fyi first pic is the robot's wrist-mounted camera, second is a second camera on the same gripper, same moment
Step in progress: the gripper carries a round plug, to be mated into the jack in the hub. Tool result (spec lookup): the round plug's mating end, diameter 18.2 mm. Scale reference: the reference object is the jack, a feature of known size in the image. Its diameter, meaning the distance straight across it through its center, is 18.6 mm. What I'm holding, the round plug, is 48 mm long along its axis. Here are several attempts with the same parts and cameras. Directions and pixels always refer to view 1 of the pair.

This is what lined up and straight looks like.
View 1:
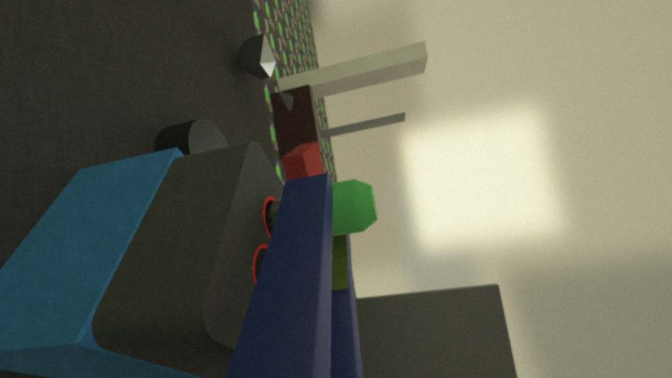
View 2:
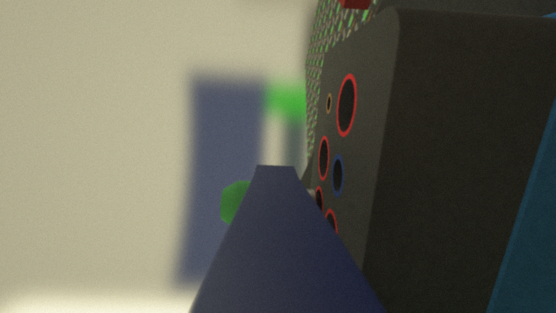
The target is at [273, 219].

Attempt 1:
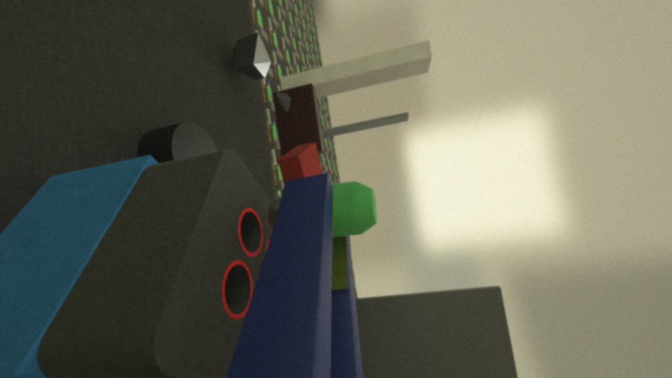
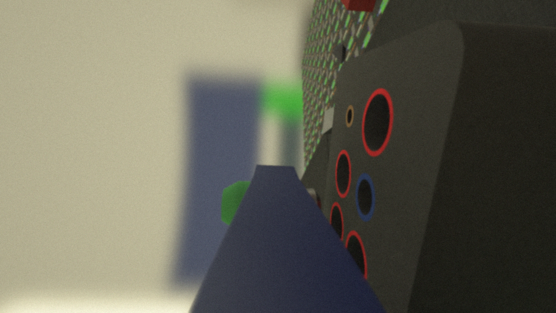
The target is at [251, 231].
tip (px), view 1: [274, 216]

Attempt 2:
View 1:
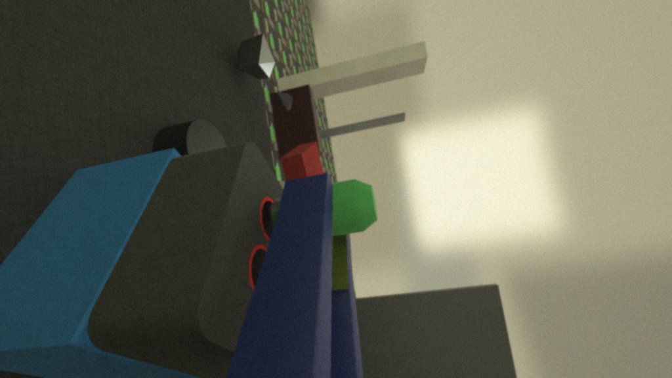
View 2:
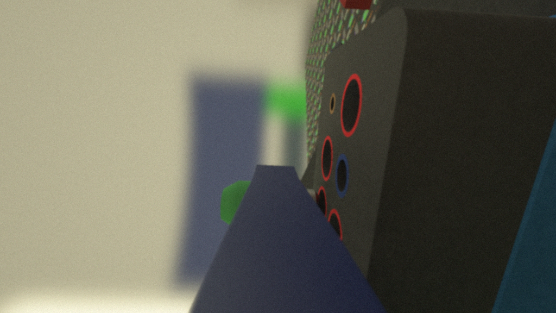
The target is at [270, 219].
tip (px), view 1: [274, 219]

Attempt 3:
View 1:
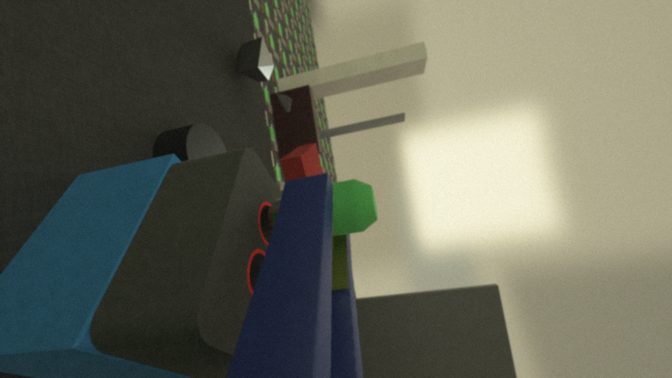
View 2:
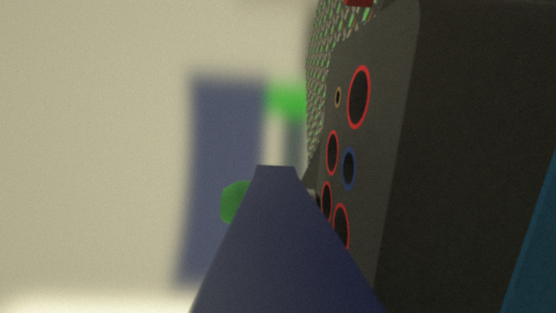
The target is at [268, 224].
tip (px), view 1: [274, 219]

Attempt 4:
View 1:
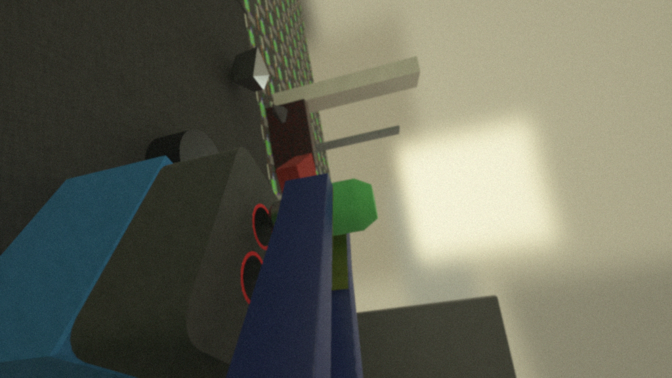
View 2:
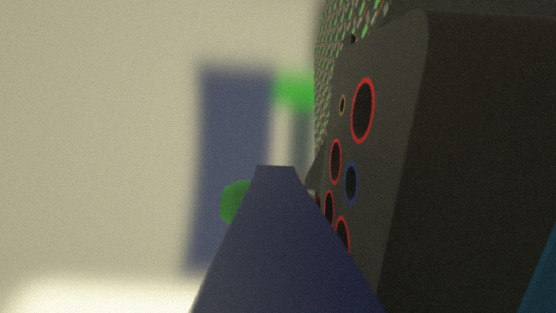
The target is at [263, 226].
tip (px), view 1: [273, 220]

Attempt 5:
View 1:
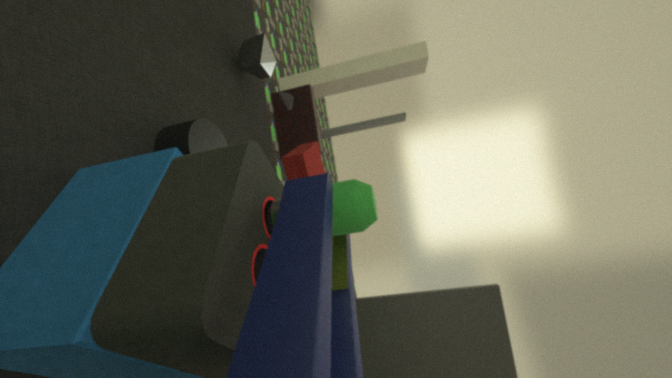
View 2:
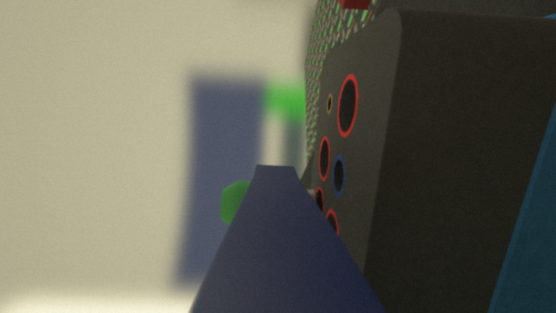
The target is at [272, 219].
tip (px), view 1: [274, 219]
